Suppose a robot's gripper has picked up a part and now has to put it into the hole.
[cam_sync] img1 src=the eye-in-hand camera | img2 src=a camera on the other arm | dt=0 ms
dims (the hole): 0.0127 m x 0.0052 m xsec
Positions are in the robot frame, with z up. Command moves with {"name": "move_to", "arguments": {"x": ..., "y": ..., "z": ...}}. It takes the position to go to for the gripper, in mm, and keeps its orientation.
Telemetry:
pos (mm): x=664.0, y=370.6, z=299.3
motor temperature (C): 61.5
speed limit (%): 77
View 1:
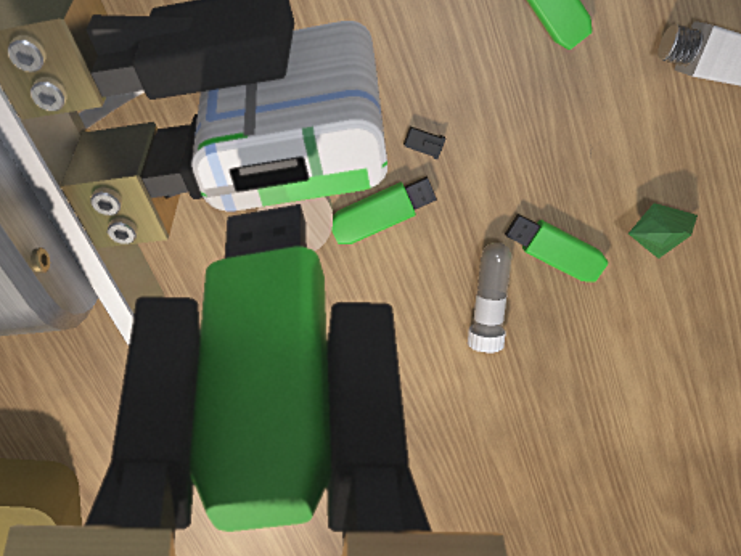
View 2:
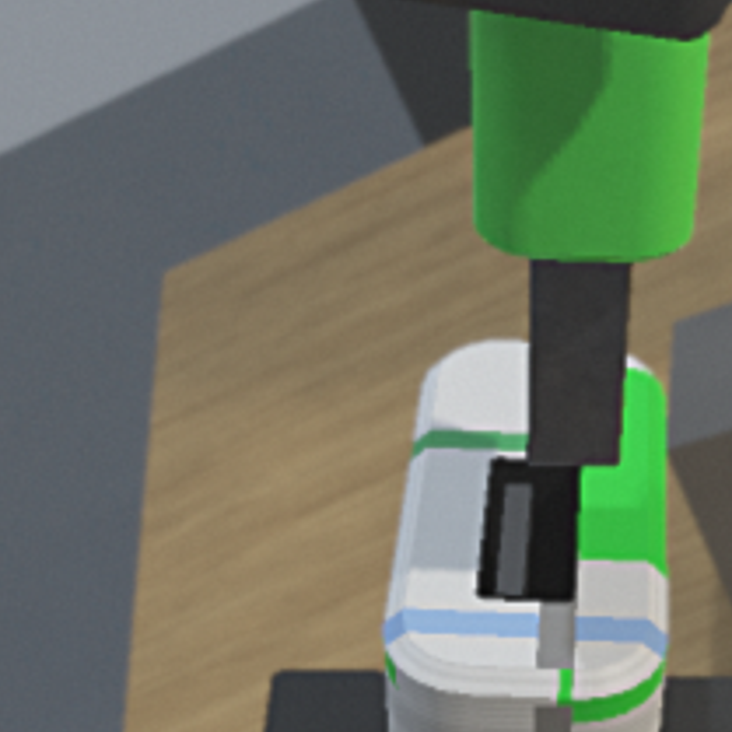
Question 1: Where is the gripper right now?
x=664.0, y=370.6, z=299.3
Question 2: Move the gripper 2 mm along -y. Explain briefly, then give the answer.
Now at x=664.0, y=370.6, z=299.3
Move by x=0.0, y=-2.0, z=0.0
x: 664.0 + 0.0 = 664.0
y: 370.6 - 2.0 = 368.6
z: 299.3 + 0.0 = 299.3
Answer: {"name": "move_to", "arguments": {"x": 664.0, "y": 368.6, "z": 299.3}}
